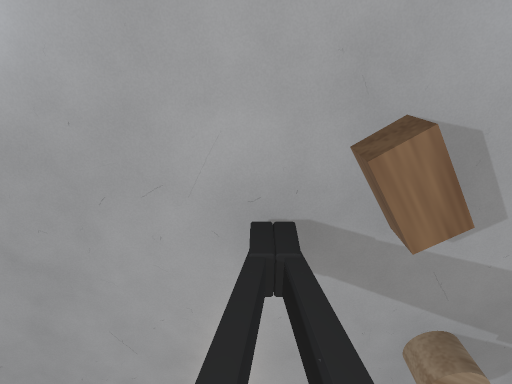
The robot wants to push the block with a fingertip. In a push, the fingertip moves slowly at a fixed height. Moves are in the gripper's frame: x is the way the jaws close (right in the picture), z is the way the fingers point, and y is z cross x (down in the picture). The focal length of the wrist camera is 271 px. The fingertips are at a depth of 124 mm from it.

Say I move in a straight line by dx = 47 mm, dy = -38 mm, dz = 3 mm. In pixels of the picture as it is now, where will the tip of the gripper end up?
(392, 163)

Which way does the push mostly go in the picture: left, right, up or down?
right

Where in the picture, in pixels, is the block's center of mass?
(410, 185)

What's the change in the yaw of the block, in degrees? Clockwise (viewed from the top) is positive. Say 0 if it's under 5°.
32

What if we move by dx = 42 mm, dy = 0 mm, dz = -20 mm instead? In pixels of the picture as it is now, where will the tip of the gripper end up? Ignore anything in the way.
(382, 276)

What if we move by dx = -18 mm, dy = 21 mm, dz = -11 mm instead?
(231, 293)

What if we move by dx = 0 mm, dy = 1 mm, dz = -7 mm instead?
(272, 253)
